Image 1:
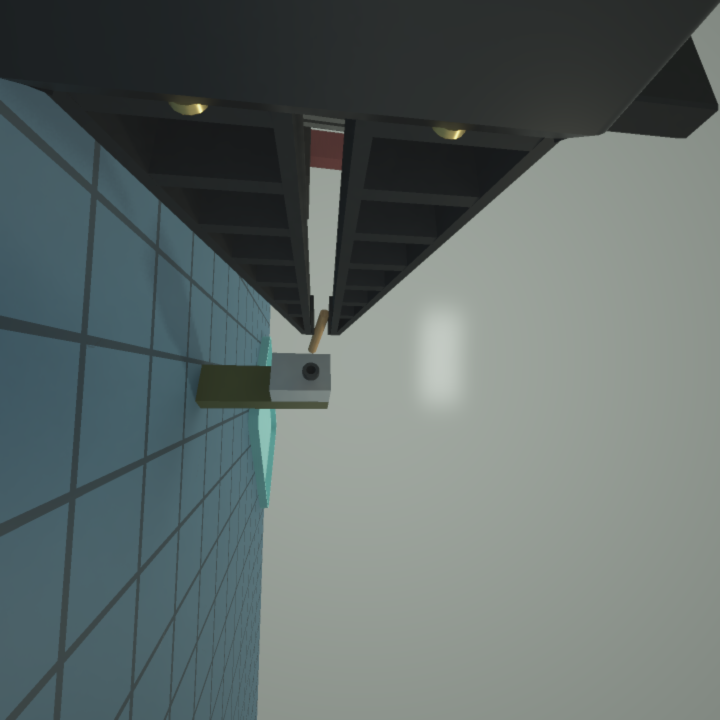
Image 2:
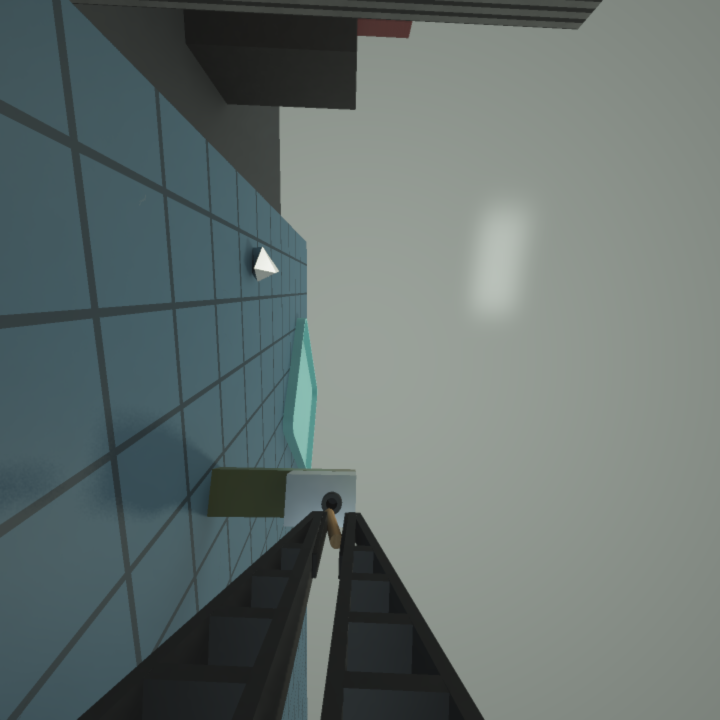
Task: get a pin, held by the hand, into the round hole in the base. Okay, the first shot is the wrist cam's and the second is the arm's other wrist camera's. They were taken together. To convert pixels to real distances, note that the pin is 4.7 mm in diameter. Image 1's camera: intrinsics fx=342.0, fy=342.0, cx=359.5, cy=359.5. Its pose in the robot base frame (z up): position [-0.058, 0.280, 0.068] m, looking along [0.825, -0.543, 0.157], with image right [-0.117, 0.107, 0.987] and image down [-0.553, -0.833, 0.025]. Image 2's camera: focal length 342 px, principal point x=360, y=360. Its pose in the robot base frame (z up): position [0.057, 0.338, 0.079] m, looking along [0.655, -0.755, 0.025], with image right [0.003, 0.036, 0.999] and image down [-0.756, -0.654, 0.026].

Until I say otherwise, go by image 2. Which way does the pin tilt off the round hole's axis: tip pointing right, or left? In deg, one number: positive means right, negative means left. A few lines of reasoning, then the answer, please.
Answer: Tip at x=328, y=514
30 mm back along its center line: x=335, y=535
If it were straight, that would be at x=323, y=533
The difference has a component of 11.2 px right
At about 2.81 px/mm, that's 11.2 / 2.81 = 4.0 mm
Its rear end leans asin(4.0 / 30) = 8° that way, so its tip points left
Final answer: -8

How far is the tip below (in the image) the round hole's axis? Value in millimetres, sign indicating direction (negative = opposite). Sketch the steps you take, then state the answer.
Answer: Tip at x=328, y=514, round hole at x=331, y=504
Gap along the axis ≈ 24.7 mm
Pushed straight in, it lands at x=331, y=503
Its miss has a component of 0.7 px up in the image
Scale that way ≈ 2.08 px/mm
Offset = 0.7 / 2.08 = 0.3 mm
Final answer: -0.3

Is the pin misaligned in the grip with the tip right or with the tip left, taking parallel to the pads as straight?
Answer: left

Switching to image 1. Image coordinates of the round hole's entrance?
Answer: x=311, y=369

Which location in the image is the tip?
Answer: x=312, y=349

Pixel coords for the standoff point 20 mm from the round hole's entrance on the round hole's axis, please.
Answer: x=311, y=354

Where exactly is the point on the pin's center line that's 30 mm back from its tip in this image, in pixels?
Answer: x=322, y=320

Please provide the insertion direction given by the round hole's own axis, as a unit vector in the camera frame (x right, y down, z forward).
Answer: [-0.15, 0.47, 0.87]

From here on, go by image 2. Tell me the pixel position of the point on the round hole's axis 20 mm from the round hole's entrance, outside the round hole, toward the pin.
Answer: x=329, y=512

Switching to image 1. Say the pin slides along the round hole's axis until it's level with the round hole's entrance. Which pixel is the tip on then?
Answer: x=311, y=369
